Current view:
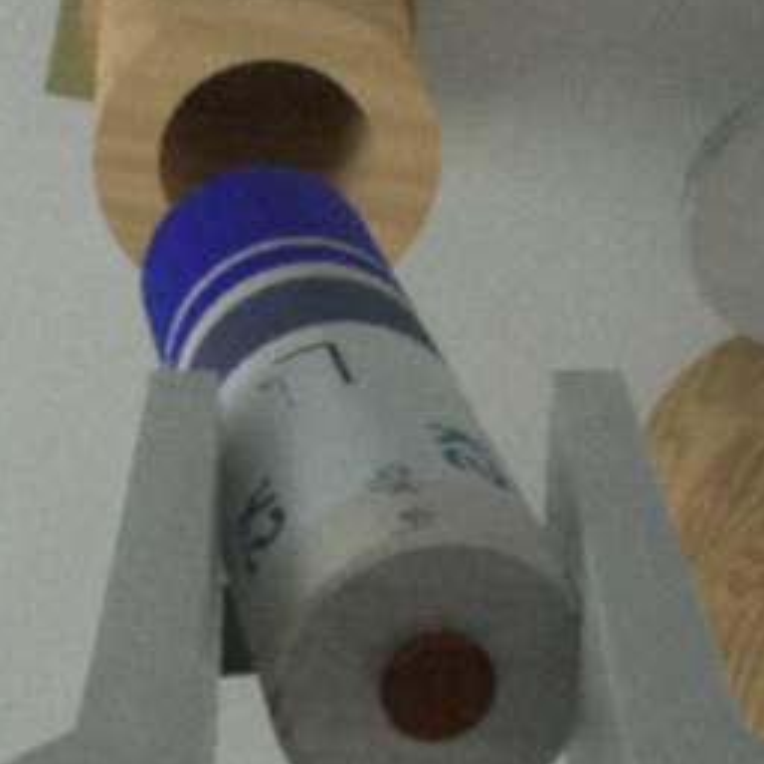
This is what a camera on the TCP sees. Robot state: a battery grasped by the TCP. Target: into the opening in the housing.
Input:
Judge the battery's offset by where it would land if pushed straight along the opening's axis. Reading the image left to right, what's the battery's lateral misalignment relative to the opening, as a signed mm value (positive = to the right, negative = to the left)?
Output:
-2.0 mm

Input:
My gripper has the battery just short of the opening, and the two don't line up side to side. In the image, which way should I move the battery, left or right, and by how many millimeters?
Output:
Right, 2.0 mm

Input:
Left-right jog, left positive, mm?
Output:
-2.0 mm

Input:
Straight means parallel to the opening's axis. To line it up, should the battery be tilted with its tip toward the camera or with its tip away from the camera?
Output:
Tilt it 2.9° with its tip toward the camera.

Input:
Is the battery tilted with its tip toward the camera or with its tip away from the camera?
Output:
It's tilted 2.9° with its tip away from the camera.

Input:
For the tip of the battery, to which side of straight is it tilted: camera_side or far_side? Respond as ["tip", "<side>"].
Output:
["tip", "far_side"]

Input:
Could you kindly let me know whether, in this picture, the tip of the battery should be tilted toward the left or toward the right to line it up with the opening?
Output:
The tip should be tilted toward the right.
